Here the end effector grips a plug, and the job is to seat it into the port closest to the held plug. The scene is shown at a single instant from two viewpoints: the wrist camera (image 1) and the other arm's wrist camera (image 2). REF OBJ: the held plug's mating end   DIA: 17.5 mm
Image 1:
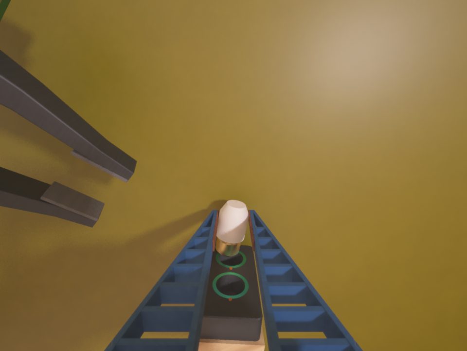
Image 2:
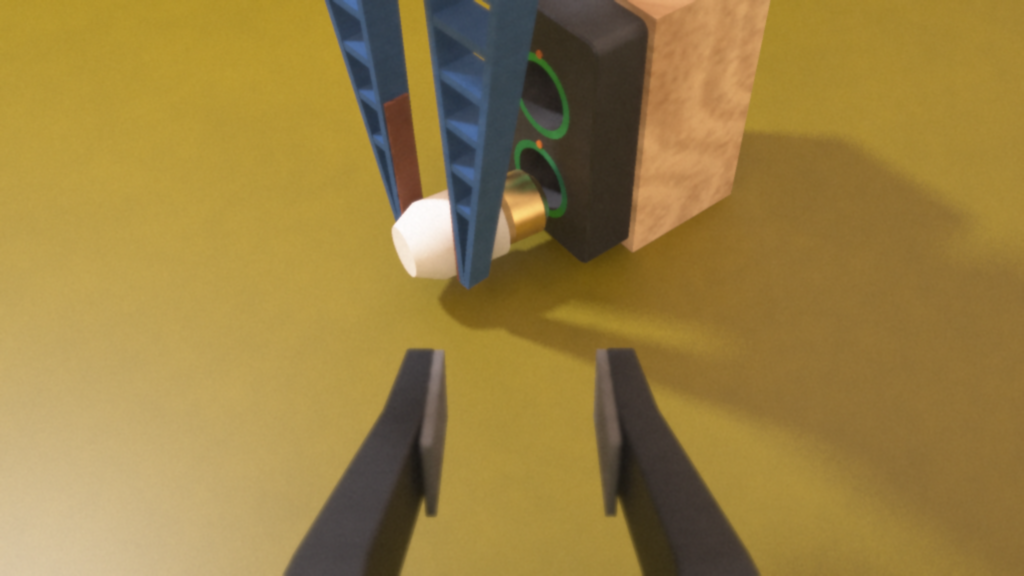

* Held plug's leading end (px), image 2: [536, 197]
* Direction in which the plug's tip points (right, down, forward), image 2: [0.87, -0.38, 0.32]
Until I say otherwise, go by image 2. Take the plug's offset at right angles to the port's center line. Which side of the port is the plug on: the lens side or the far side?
the lens side
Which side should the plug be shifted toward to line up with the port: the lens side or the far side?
the far side
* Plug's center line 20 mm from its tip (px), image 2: [469, 224]
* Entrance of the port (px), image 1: [231, 257]
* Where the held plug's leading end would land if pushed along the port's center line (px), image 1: [226, 256]
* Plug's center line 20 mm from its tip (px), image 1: [231, 227]
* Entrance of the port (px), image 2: [540, 179]
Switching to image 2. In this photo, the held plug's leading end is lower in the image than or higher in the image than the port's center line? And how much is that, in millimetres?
3.8 mm lower
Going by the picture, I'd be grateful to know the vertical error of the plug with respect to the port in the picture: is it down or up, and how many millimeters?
Down, 3.8 mm
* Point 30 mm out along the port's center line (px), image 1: [233, 220]
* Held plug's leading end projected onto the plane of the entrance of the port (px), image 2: [548, 191]
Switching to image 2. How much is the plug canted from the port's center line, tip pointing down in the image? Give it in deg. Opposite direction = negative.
6
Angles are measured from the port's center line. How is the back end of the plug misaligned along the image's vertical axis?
Tilted up
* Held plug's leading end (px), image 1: [226, 251]
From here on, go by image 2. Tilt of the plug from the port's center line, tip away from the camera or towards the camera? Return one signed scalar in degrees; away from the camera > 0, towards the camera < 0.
-4
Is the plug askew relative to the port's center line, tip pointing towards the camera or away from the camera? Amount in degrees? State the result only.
4 degrees towards
